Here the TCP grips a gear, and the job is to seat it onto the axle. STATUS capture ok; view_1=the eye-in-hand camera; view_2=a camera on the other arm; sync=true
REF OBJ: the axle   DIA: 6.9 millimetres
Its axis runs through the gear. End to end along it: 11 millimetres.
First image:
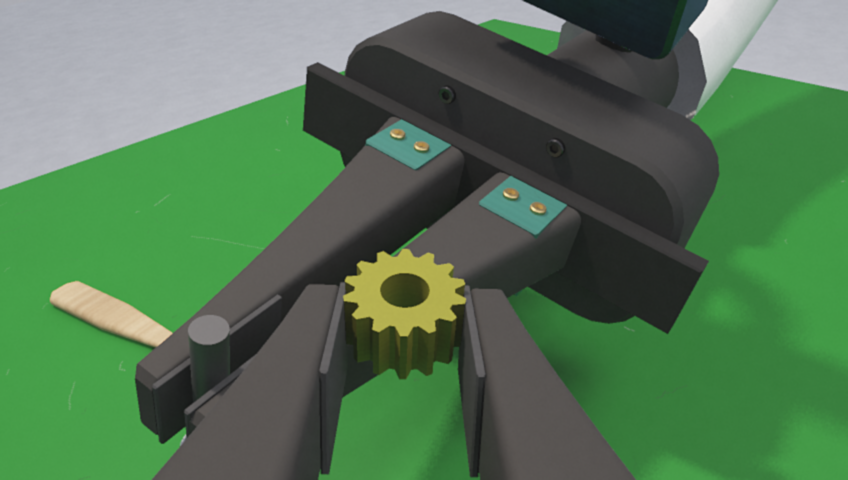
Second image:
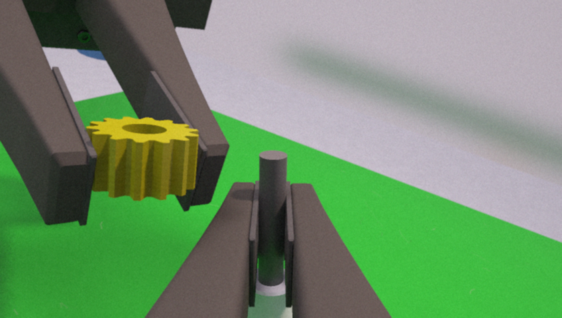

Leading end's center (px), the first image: (403, 333)
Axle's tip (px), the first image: (208, 329)
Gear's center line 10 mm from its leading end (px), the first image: (404, 293)
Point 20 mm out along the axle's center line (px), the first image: (205, 242)
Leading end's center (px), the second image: (142, 181)
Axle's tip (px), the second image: (273, 154)
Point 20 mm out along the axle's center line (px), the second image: (275, 72)
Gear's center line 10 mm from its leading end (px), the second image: (144, 133)
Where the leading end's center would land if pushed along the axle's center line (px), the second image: (142, 188)
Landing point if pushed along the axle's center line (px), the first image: (402, 338)

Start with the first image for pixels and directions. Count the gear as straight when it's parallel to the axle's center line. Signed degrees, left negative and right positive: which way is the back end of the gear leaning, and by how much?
-7.0°

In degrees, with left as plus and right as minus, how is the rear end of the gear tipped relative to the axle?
+7.0°

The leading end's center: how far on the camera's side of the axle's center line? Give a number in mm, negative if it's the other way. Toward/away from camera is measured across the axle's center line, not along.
-0.8

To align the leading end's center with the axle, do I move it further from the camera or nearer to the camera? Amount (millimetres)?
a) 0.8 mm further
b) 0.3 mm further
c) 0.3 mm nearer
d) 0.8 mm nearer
d
